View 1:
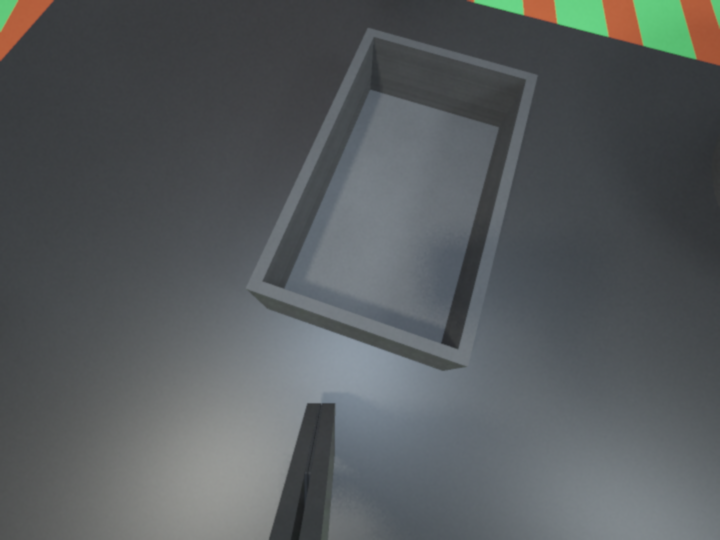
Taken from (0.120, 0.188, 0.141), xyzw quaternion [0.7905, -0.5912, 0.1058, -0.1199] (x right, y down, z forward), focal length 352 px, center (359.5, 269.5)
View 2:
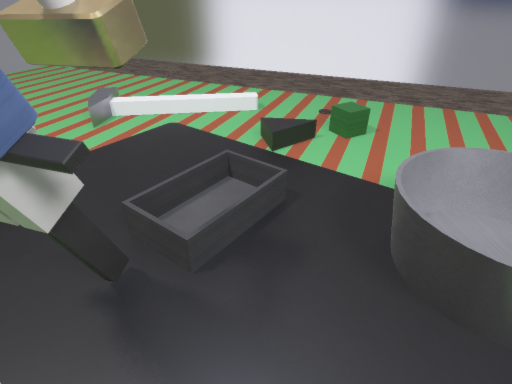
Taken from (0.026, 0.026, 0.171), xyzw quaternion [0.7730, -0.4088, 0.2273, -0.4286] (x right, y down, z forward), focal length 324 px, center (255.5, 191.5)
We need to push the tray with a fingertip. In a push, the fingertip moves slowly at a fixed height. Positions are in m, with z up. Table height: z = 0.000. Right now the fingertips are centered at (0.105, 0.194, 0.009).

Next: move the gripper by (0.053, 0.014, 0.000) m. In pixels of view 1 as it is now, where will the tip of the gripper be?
(328, 277)

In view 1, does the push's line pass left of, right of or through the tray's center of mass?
Left of it

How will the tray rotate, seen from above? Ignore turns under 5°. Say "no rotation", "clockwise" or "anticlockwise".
clockwise
